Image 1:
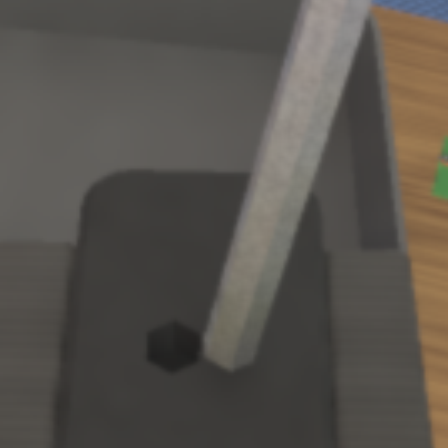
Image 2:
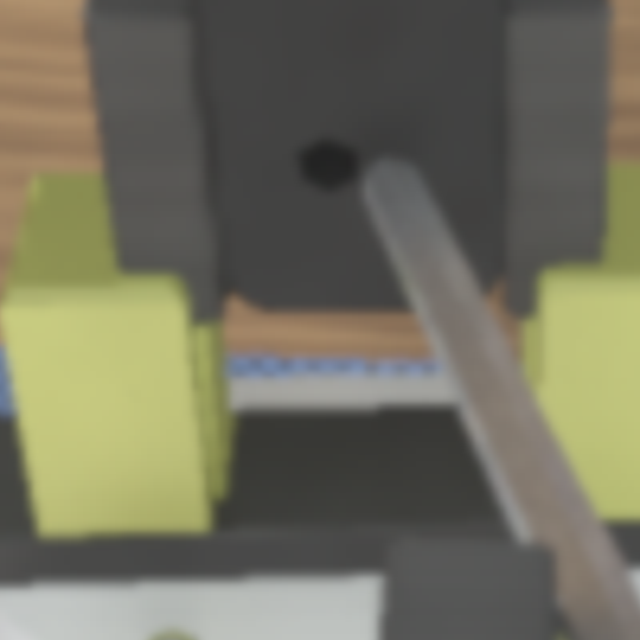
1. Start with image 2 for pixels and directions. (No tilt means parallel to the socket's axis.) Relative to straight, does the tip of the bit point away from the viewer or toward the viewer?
away
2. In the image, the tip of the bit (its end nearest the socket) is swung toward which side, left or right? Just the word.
left
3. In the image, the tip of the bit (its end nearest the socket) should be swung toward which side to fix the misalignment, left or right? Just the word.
right
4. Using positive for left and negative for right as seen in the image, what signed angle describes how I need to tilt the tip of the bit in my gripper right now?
-9°
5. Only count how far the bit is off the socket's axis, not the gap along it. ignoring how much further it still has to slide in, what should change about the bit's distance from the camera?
make it closer
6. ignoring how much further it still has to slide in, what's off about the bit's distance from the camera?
it's too far
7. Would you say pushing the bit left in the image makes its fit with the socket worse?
No
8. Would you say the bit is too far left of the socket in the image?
No
